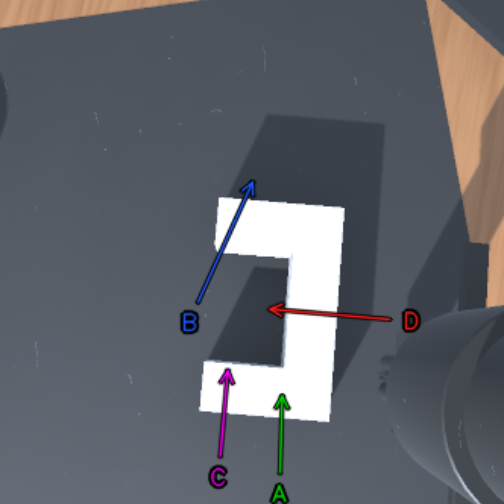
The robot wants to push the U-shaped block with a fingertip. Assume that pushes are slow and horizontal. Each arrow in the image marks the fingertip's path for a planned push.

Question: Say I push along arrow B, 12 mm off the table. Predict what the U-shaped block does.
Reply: It slides, and turns clockwise by about 35° (seen from above).
